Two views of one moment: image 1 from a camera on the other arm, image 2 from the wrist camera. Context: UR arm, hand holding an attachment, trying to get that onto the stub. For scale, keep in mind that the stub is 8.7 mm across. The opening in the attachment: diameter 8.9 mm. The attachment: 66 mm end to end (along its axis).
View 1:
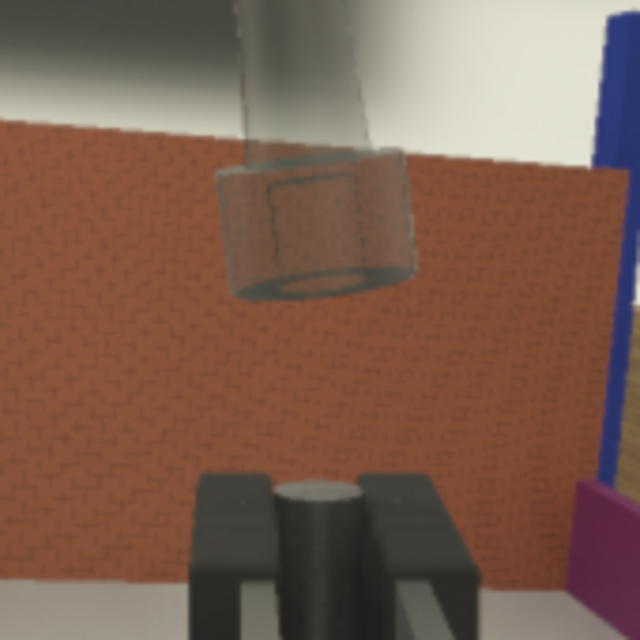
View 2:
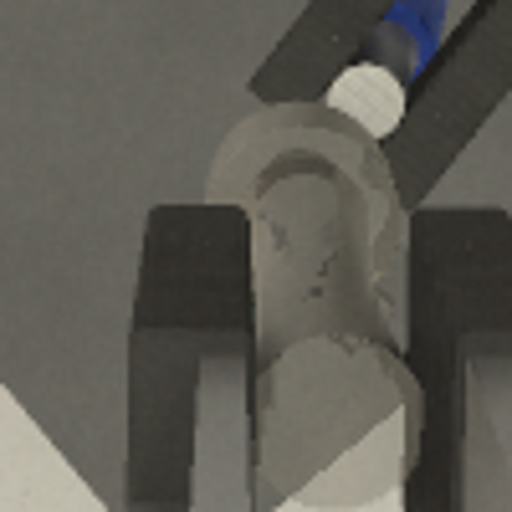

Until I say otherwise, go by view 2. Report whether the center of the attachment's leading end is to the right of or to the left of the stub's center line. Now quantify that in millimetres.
5.6 mm left
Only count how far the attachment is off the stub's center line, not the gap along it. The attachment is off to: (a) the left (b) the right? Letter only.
a
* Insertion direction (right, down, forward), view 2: [0.12, -0.11, 0.99]
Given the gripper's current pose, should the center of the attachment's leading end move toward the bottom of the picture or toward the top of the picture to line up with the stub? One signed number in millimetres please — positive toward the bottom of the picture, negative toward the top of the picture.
-5.9
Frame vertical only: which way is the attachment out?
Toward the bottom
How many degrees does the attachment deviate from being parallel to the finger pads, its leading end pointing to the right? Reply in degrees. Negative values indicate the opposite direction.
0
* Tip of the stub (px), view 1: (318, 490)
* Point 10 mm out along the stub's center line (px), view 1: (319, 389)
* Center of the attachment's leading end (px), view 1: (323, 283)
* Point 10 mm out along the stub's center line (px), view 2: (359, 118)
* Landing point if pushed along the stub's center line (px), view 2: (317, 152)
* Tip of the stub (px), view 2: (366, 102)
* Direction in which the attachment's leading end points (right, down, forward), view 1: [0.13, 0.98, 0.17]
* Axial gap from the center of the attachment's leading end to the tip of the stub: 19.7 mm
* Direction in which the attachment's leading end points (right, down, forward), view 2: [-0.02, -0.13, 0.99]
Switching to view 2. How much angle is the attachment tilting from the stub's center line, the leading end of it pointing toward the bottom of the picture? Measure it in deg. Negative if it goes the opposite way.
-1
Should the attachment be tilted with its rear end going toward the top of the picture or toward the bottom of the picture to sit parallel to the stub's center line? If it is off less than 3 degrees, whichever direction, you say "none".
none
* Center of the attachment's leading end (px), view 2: (299, 190)
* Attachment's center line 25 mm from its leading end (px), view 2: (309, 258)
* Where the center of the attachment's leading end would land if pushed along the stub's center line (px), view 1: (322, 472)
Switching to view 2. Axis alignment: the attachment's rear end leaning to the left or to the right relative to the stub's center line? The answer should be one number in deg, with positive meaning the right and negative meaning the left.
+8
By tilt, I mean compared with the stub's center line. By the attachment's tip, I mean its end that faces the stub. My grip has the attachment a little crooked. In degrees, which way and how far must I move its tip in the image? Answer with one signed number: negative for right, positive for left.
-8°
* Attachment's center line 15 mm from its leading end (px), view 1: (306, 137)
